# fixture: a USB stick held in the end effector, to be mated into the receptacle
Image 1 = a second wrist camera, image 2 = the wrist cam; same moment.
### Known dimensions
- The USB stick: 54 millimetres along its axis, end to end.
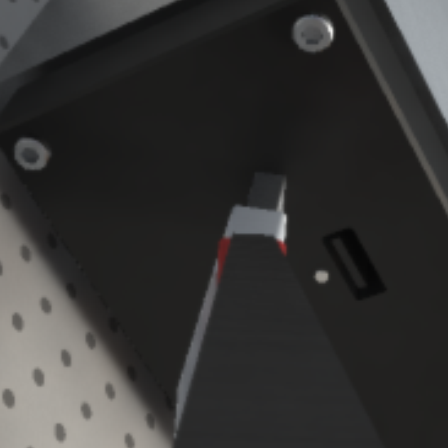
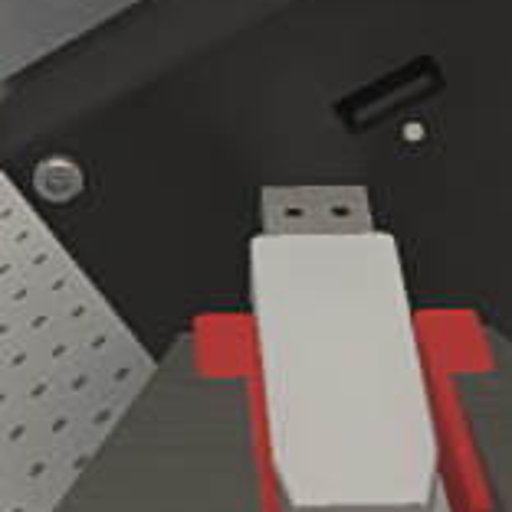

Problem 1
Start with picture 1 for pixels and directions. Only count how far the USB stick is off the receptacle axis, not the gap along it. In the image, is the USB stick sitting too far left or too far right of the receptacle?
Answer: Left

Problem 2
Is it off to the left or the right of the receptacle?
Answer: left

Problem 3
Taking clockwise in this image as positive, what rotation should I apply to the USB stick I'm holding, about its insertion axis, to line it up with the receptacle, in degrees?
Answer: -31°

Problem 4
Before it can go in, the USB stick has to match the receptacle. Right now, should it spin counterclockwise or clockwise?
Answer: counterclockwise

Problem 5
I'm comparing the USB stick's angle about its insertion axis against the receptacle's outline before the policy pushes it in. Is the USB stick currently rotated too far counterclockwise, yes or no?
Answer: No.

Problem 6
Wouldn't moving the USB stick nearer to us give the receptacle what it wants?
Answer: No

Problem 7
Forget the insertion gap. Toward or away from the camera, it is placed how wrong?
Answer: Too much toward the camera
